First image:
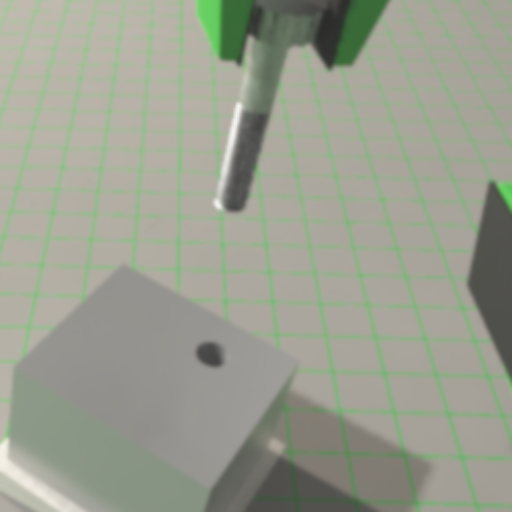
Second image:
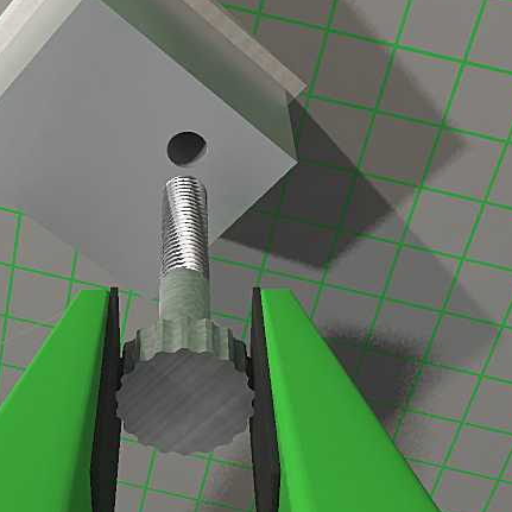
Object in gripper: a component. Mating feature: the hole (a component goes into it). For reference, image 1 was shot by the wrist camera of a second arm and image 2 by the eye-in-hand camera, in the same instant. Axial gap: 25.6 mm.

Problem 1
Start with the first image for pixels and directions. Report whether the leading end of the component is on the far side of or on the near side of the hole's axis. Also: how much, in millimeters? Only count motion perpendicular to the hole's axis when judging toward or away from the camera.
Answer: 7.3 mm to the far side
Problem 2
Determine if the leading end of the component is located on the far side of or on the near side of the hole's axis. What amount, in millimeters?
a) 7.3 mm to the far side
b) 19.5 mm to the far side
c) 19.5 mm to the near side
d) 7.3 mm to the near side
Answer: a
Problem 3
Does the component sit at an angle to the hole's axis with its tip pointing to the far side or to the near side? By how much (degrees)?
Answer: 0 degrees
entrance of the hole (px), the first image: [212, 354]
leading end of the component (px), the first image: [230, 203]
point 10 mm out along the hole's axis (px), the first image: [223, 312]
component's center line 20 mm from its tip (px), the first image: [258, 94]
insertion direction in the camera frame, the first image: [-0.15, 0.77, 0.62]
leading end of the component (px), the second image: [184, 193]
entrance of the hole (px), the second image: [187, 150]
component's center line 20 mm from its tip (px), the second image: [184, 298]
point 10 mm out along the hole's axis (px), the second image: [187, 187]
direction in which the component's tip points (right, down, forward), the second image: [0.00, -0.59, 0.81]
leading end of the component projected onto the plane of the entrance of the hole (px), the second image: [184, 94]
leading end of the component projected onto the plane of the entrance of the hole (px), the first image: [200, 318]
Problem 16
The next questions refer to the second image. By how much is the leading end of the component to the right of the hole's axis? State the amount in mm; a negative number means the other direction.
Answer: -0.3
